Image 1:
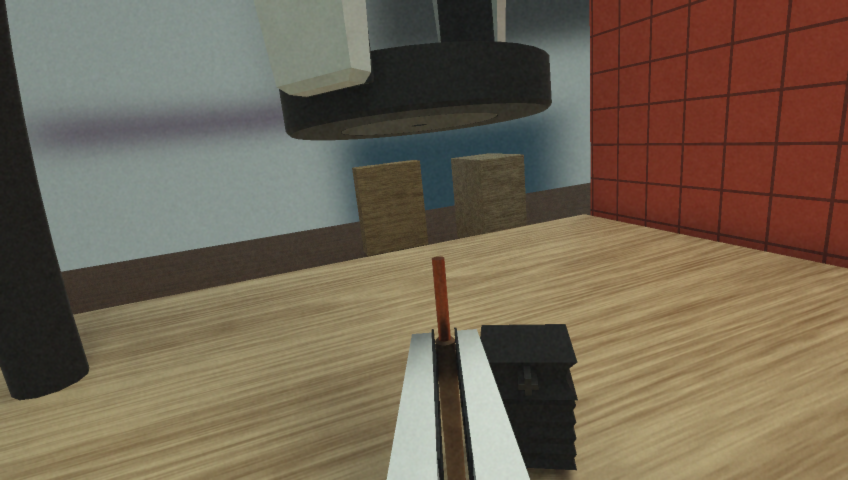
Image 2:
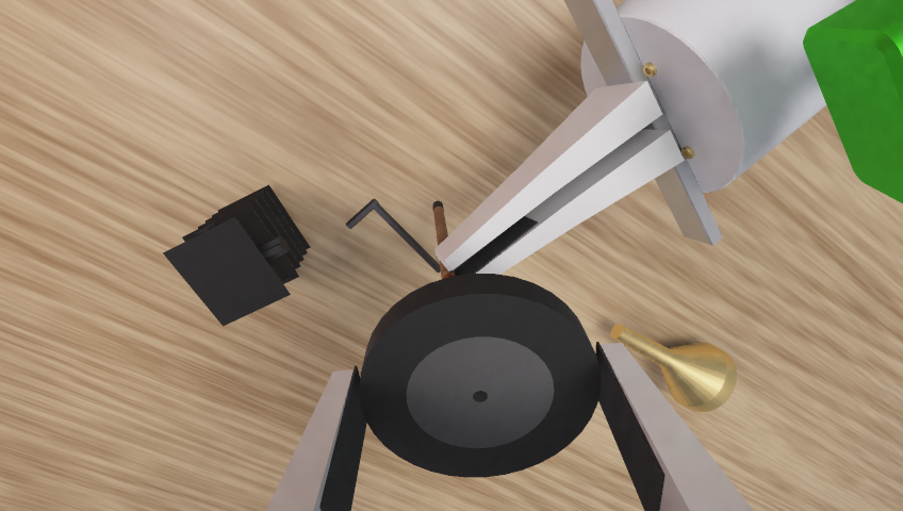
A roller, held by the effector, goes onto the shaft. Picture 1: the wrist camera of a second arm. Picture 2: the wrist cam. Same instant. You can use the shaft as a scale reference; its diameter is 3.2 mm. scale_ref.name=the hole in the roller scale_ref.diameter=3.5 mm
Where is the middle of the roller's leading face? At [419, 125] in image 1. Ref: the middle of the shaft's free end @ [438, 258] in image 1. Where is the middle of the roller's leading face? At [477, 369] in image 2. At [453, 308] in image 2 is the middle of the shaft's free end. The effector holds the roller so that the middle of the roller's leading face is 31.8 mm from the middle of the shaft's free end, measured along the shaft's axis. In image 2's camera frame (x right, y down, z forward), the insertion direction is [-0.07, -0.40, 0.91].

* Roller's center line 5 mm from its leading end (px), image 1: [416, 101]
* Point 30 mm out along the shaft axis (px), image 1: [427, 132]
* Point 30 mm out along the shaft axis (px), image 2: [462, 367]
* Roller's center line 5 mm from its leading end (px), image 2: [478, 383]
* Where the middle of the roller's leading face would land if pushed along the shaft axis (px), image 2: [464, 306]
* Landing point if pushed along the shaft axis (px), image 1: [431, 262]
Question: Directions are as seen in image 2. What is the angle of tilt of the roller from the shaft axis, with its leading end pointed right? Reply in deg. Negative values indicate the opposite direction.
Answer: 3.4
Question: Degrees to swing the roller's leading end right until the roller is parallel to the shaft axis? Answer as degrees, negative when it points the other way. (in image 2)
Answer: -3.4
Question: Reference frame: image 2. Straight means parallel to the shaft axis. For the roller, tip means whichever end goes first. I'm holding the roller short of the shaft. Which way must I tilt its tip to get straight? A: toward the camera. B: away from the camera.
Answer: B
